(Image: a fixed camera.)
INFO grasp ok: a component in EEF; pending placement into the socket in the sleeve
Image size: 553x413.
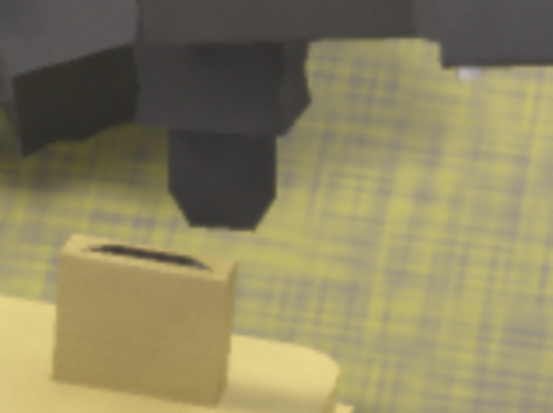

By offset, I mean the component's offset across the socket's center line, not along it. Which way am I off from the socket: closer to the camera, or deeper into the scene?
Deeper into the scene.

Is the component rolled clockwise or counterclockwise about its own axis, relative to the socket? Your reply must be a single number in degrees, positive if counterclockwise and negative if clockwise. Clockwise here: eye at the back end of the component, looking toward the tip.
-2

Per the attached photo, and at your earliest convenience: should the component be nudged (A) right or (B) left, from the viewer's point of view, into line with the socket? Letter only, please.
B

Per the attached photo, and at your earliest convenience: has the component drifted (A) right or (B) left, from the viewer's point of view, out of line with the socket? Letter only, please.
A

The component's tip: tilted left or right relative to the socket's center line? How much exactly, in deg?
5 deg right

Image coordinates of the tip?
[223, 228]

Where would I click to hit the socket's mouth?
[150, 255]

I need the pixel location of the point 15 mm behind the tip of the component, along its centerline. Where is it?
[223, 137]

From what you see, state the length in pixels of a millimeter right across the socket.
6.2

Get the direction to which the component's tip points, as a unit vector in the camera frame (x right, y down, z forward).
[-0.02, 0.88, 0.48]

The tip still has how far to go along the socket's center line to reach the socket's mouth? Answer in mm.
2 mm

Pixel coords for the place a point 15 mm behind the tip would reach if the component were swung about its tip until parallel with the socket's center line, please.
[231, 139]

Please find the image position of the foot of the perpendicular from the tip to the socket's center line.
[150, 245]

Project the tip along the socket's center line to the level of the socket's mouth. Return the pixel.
[222, 237]
